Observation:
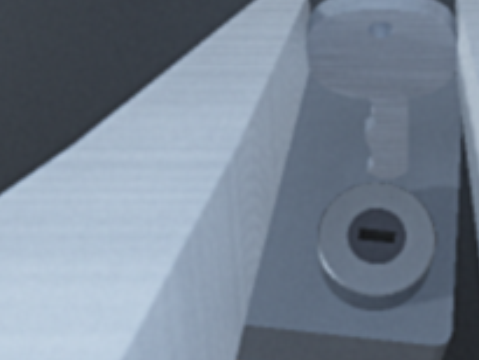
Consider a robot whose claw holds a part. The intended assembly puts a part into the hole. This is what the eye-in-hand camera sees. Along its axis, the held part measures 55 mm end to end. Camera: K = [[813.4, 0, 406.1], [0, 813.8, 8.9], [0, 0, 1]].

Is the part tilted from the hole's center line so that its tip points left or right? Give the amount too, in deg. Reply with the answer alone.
4° right
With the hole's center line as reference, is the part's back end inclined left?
yes
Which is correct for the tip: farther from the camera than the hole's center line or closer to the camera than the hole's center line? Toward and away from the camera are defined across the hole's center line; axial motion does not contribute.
closer
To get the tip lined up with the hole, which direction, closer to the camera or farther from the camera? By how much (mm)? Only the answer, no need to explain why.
3 mm farther
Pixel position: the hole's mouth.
(376, 235)
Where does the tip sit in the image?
(387, 173)
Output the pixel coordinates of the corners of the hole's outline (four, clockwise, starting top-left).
(359, 227), (395, 231), (394, 243), (357, 239)
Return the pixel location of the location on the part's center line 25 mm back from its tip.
(384, 107)
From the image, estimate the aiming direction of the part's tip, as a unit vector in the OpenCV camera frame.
[0.00, 0.63, 0.78]
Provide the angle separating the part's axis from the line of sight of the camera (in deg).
28
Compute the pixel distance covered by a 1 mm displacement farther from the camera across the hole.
3.9
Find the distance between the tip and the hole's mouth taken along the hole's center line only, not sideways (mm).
39
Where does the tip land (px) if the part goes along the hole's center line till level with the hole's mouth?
(378, 247)
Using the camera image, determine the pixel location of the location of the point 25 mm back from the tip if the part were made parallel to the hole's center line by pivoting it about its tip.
(394, 109)
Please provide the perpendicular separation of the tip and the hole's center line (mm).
3
